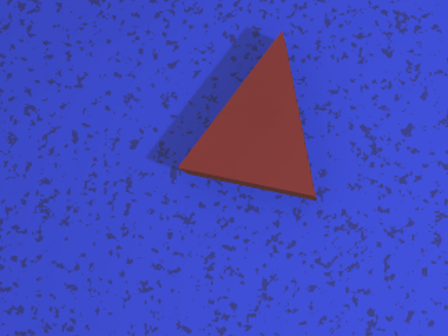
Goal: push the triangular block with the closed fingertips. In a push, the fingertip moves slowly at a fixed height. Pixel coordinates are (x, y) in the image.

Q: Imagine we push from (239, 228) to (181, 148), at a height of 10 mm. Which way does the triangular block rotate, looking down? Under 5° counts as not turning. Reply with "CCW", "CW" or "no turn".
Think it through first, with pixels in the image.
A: In the image, it goes mostly up.
The center of mass is at (261, 134).
The push's line passes left of the center of mass.
Pushing up, left of the center of mass, turns it clockwise.
Answer: CW
